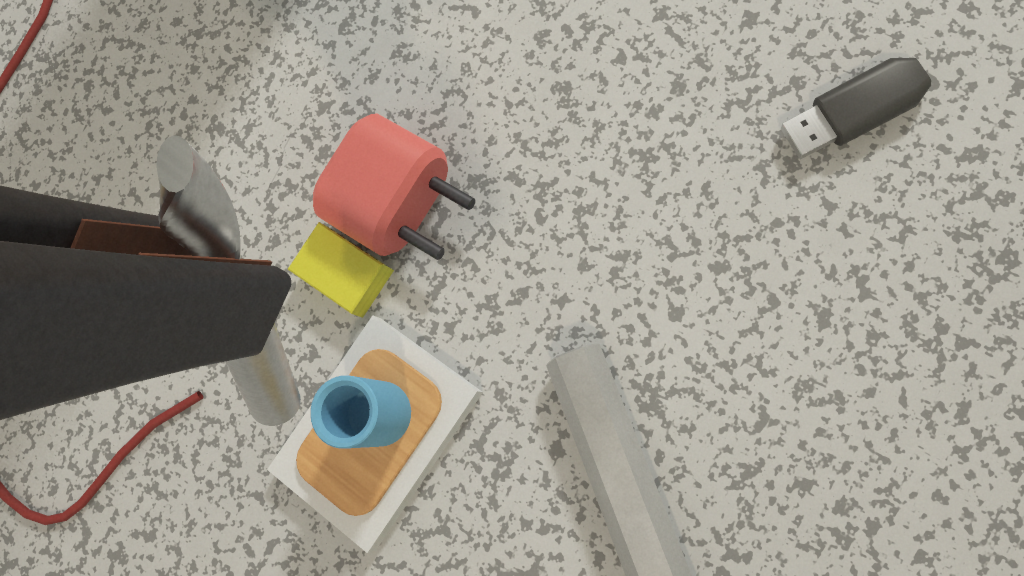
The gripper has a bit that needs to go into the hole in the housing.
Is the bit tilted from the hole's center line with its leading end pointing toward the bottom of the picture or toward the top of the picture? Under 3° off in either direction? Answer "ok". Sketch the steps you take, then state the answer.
Leading end at [275, 404]
50 mm back along its center line: [225, 285]
If it were straight, that would be at [133, 396]
The difference has a component of 117.8 px toward the top of the picture
At about 5.61 px/mm, that's 117.8 / 5.61 = 21.0 mm
Its back end leans asin(21.0 / 50) = 25° that way, so its leading end points toward the bottom of the picture
=> Down

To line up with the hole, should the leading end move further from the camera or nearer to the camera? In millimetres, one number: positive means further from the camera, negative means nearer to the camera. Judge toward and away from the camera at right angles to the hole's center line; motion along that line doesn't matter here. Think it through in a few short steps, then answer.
Leading end at [275, 404], hole at [343, 411]
Gap along the axis ≈ 41.2 mm
Pushed straight in, it lands at [347, 409]
Its miss has a component of 4.3 px nearer to the camera
Scale that way ≈ 3.27 px/mm
Offset = 4.3 / 3.27 = 1.3 mm
=> 1.3

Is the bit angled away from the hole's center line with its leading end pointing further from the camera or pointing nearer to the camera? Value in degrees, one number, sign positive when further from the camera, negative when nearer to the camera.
15
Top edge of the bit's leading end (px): [279, 387]
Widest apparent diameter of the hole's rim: 53 px
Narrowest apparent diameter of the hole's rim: 48 px
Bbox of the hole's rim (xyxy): [319, 385, 367, 438]
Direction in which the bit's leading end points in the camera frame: [-0.06, 0.56, 0.83]
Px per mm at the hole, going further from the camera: 3.3
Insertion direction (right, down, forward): [0.21, 0.17, 0.96]
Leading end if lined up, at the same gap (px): [270, 407]
